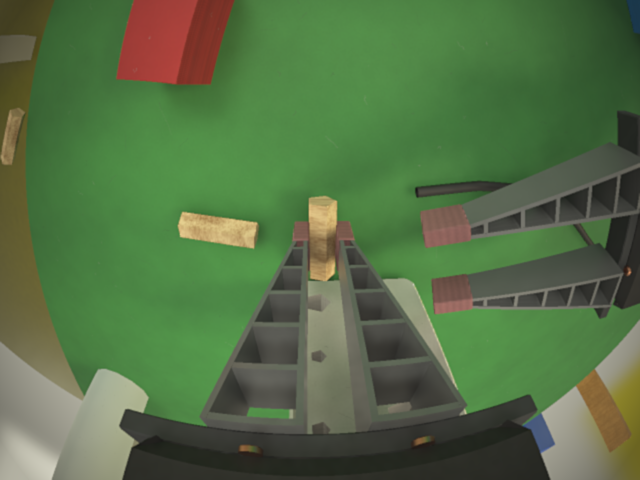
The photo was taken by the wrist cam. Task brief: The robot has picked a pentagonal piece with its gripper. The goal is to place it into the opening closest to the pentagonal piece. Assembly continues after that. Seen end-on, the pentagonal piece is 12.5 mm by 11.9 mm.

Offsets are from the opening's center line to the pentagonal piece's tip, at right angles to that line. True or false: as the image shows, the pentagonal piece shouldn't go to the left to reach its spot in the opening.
False
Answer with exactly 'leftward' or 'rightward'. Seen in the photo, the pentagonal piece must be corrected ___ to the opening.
leftward
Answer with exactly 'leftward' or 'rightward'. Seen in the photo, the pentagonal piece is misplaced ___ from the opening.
rightward
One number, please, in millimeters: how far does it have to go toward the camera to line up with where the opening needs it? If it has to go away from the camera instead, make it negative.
+8 mm
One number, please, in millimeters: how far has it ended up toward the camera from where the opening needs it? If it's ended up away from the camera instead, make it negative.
-8 mm
